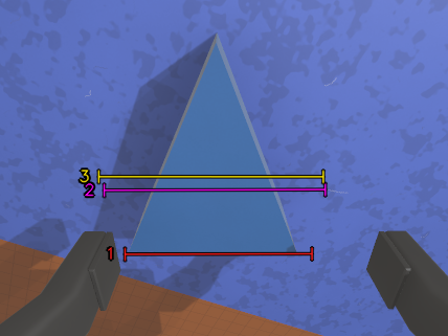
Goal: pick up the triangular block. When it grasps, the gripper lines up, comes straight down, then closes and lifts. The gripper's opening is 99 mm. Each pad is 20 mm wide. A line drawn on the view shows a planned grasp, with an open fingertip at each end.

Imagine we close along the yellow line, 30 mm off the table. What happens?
It's held firmly, and lifts cleanly.
